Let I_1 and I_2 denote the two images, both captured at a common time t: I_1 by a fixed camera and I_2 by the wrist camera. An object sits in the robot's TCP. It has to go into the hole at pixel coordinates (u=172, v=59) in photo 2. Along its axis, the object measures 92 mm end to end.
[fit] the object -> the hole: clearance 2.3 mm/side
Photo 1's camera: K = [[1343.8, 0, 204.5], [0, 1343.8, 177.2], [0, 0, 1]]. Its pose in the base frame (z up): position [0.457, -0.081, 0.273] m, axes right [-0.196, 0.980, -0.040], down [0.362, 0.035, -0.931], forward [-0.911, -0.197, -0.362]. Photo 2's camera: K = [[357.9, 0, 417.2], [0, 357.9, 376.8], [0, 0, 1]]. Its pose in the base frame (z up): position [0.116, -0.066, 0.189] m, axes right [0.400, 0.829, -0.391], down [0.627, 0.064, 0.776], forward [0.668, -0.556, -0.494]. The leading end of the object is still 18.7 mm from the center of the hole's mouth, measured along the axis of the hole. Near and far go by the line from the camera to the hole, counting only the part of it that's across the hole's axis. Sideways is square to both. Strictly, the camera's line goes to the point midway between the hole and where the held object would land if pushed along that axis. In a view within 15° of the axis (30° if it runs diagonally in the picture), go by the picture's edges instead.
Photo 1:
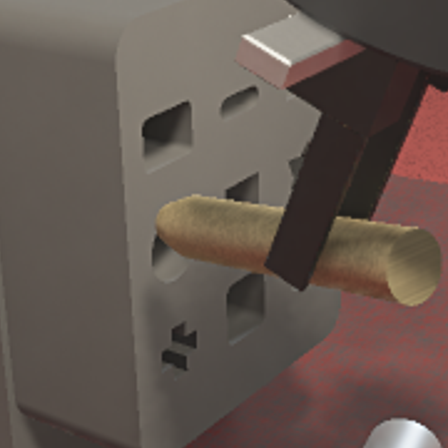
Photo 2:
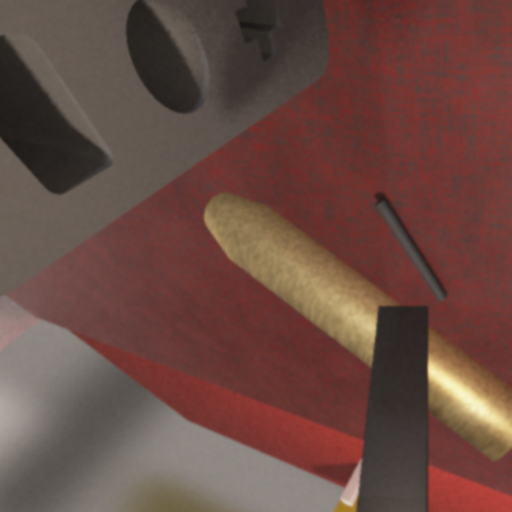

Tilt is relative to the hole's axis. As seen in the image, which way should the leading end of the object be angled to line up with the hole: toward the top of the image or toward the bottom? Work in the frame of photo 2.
bottom

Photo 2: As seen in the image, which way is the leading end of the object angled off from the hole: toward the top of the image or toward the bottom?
top

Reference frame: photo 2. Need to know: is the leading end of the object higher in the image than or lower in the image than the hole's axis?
Lower

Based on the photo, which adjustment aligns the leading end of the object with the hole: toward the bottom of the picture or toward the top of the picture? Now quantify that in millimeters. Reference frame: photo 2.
Up, 30.8 mm
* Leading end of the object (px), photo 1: x=172, y=223
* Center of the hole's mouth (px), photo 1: x=173, y=247
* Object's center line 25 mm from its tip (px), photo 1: x=227, y=233
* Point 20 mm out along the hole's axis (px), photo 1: x=228, y=262
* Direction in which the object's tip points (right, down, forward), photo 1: [-0.59, -0.08, 0.80]
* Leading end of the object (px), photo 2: x=223, y=212
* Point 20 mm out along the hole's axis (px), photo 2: x=238, y=70
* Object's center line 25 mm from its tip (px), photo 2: x=297, y=269
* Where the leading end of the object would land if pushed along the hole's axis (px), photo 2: x=167, y=197
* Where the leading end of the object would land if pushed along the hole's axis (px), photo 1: x=119, y=209
